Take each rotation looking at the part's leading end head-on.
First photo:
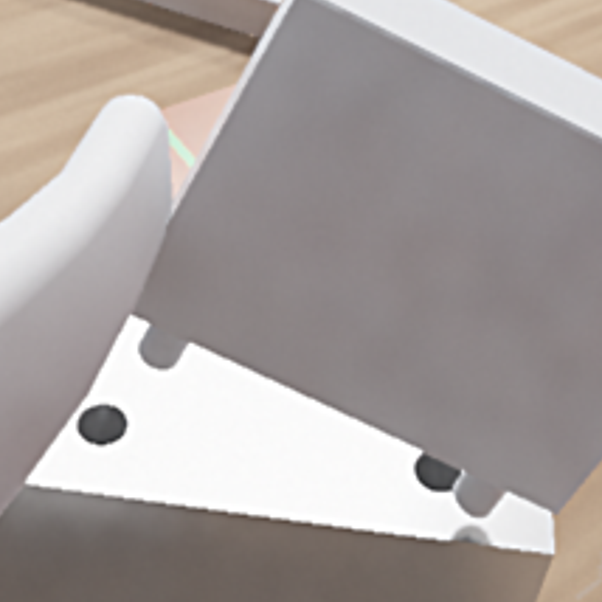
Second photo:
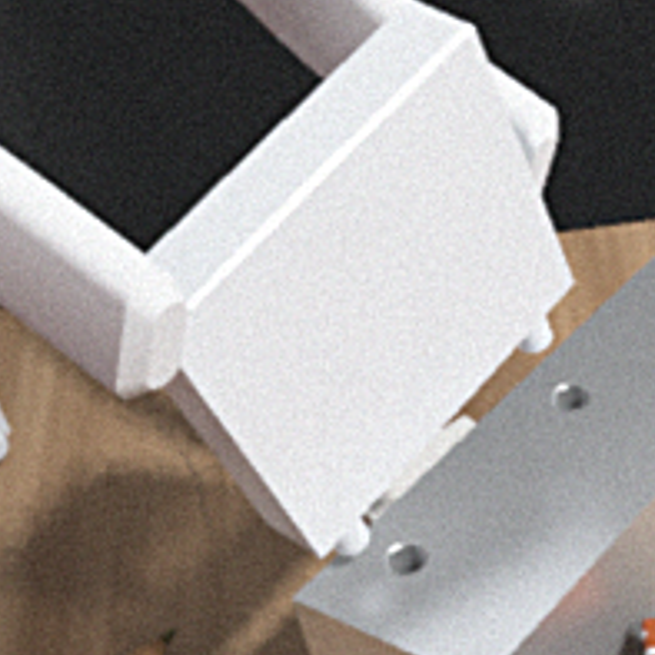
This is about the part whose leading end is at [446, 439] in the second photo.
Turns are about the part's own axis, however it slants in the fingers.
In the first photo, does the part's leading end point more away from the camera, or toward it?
away
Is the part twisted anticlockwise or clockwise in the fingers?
anticlockwise
